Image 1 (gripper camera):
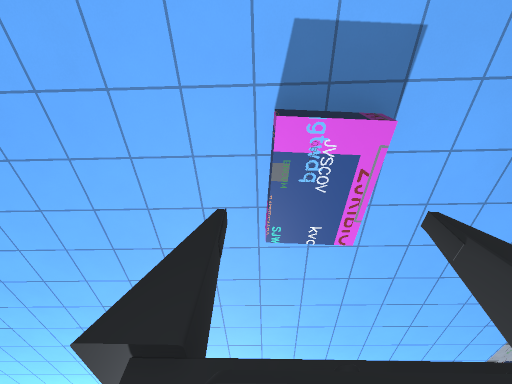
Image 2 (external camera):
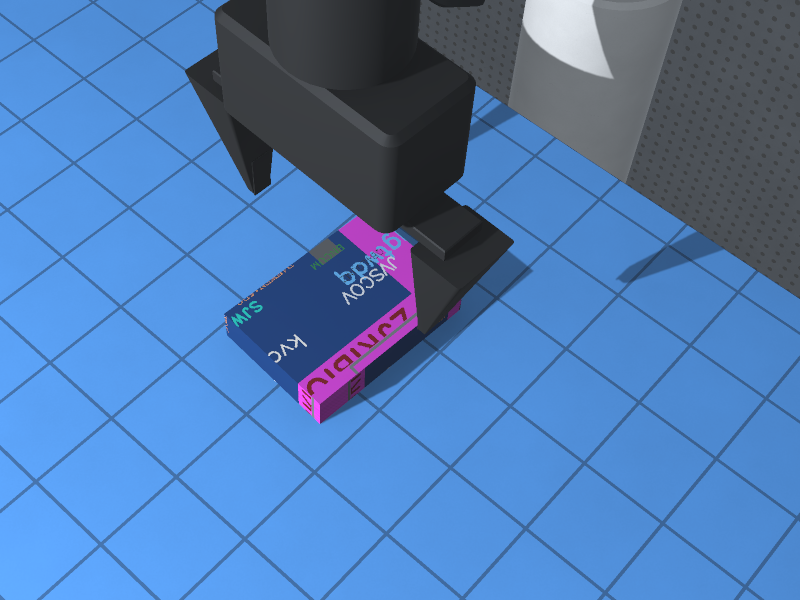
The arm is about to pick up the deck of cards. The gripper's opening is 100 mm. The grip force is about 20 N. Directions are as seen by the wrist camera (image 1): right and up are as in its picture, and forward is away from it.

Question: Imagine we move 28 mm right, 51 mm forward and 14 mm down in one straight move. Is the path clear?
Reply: No

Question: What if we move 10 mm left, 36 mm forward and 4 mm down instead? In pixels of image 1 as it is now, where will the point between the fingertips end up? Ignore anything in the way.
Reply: (293, 216)

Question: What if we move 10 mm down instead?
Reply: (325, 236)
